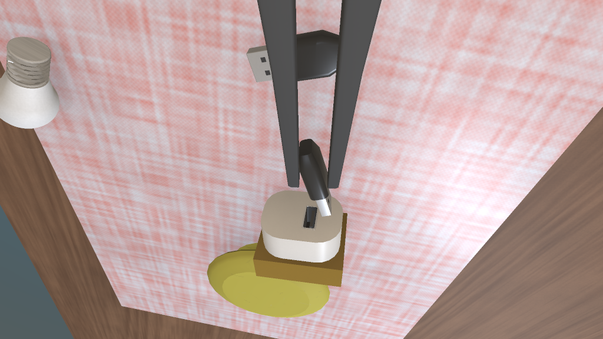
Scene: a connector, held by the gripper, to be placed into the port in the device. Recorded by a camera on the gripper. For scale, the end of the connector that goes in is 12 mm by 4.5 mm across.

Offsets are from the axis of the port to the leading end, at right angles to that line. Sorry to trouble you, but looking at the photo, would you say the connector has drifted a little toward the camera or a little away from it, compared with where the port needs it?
toward

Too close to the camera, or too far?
Too close.

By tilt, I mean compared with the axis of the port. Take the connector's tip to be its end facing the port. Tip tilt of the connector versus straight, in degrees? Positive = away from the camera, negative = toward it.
-3°

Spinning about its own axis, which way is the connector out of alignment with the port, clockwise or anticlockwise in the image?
It's out anticlockwise.

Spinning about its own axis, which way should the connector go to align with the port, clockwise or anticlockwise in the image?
It should go clockwise.

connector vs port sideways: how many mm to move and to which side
7 mm, left

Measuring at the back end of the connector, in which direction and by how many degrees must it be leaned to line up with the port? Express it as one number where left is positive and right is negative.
-15°

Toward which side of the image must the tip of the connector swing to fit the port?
Left

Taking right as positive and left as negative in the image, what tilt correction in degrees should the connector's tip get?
-15°
